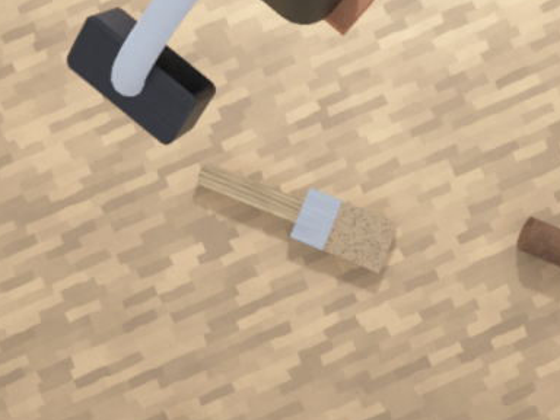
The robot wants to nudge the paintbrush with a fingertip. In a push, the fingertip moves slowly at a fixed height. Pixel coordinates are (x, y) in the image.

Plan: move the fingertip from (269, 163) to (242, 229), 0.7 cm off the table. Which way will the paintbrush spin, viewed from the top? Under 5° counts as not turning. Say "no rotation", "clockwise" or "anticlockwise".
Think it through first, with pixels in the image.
In the image, it goes mostly down.
The center of mass is at (307, 215).
The push's line passes left of the center of mass.
Pushing down, left of the center of mass, turns it counterclockwise.
Answer: anticlockwise
